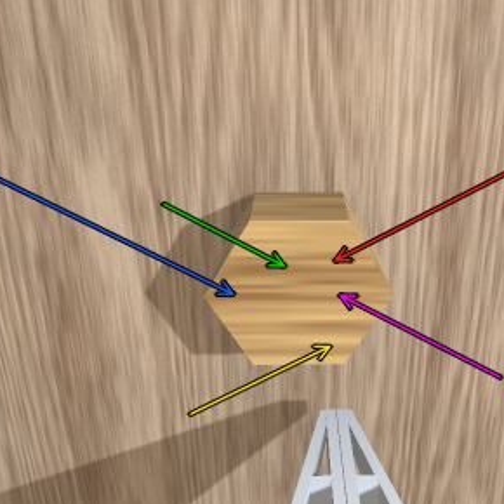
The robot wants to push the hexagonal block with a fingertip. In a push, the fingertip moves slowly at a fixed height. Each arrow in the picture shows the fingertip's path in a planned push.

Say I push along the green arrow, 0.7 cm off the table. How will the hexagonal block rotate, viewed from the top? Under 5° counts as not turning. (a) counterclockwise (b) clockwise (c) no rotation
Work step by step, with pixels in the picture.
The push goes from [163, 203] to [283, 265].
In the picture, it goes mostly right.
The center of mass is at [298, 276].
The push's line passes through the center of mass.
Pushing right, through the center of mass, slides it with almost no turn.
Answer: c
